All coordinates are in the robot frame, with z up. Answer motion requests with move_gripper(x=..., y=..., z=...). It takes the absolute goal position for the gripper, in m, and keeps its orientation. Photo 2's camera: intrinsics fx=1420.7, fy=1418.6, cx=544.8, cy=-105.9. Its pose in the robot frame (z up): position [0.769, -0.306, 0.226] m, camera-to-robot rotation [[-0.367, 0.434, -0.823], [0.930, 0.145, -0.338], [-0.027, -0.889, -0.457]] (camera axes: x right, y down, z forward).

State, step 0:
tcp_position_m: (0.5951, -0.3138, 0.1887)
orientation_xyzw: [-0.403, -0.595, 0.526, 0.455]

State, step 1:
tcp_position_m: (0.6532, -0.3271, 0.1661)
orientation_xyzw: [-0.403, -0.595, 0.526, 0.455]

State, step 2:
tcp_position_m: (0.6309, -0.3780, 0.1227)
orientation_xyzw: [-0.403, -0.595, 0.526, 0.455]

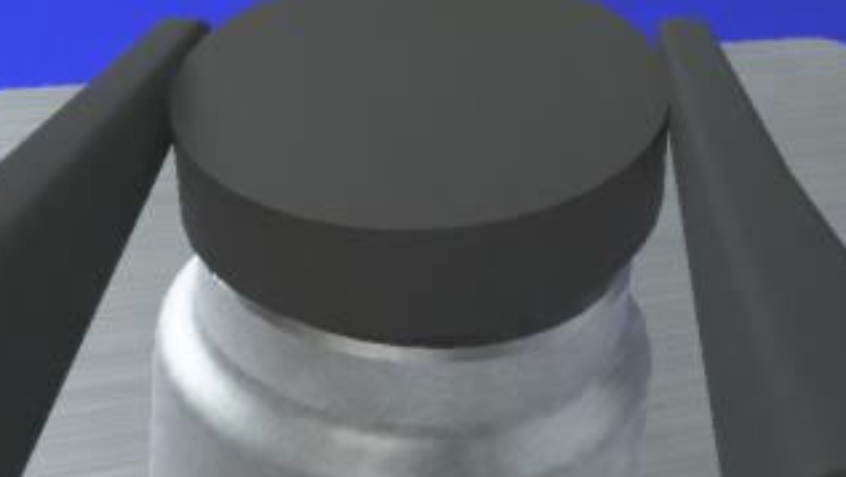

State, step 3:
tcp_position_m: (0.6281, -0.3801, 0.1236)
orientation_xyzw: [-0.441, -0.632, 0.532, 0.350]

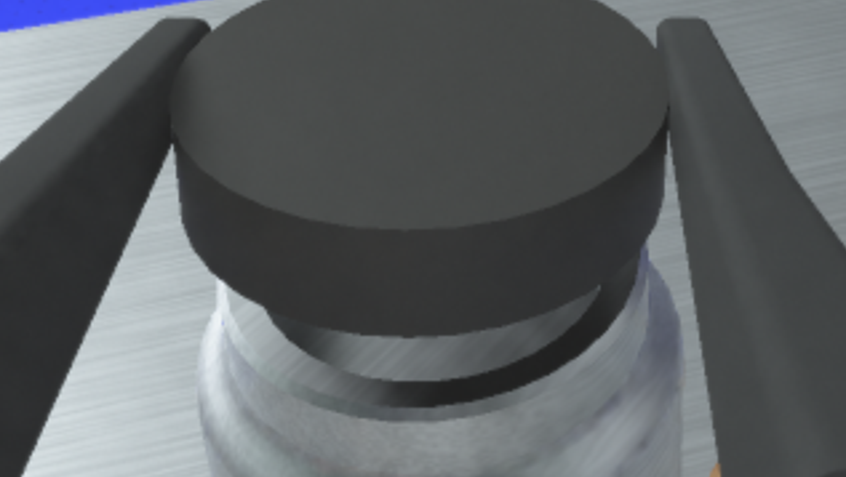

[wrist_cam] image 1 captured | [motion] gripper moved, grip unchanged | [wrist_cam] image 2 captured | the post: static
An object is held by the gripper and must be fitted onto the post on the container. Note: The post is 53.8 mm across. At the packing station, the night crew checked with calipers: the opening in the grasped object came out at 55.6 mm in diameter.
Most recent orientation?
[-0.441, -0.632, 0.532, 0.350]
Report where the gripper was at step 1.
(0.6532, -0.3271, 0.1661)
